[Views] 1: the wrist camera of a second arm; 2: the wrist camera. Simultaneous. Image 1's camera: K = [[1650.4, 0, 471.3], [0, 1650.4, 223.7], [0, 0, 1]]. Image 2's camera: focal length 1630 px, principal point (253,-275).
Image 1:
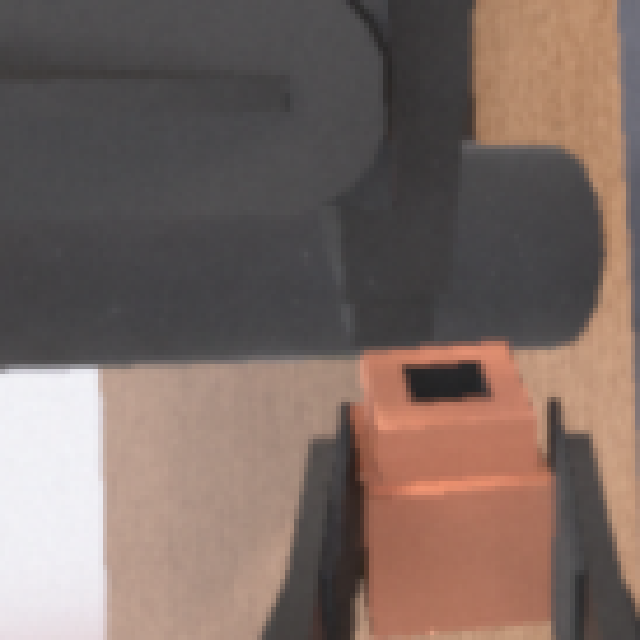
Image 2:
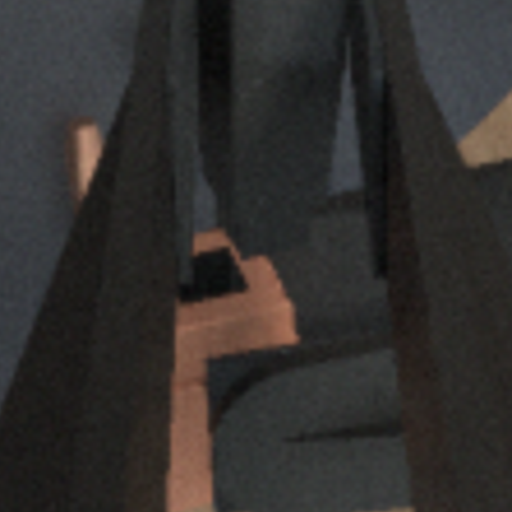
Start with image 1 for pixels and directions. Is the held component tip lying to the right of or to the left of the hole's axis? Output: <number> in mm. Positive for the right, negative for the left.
-6

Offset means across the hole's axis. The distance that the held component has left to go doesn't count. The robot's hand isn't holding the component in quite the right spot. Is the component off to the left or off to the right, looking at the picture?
It's off to the left.

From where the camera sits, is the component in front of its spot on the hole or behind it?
in front

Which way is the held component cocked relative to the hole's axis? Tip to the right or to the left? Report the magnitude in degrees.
2° left

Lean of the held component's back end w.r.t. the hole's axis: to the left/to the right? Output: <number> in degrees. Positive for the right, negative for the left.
2

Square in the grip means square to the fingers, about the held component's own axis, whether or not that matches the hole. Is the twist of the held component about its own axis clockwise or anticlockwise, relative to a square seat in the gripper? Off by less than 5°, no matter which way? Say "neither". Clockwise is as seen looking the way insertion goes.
anticlockwise

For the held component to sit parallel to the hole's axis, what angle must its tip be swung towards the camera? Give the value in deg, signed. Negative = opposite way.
3
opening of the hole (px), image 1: (446,381)
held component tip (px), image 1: (386,325)
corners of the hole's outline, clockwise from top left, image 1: (400,365), (480,359), (493,398), (410,405)
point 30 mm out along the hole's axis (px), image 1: (443,100)
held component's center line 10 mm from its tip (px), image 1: (386,231)
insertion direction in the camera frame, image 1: [0.00, 0.92, 0.40]
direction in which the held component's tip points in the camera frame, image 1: [-0.03, 0.90, 0.44]
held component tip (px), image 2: (260,233)
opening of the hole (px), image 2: (206,275)
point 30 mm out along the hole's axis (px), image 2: (201,46)
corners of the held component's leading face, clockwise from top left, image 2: (214,220), (279,206), (307,247), (240,262)
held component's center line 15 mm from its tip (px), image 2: (265,114)
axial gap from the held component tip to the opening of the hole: 9 mm
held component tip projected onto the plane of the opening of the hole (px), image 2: (261,302)
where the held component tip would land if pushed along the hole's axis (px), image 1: (388,408)

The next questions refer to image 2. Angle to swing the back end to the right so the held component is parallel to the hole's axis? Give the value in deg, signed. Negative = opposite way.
-3

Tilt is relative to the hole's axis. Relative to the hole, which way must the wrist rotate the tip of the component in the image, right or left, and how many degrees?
Right, 3 degrees
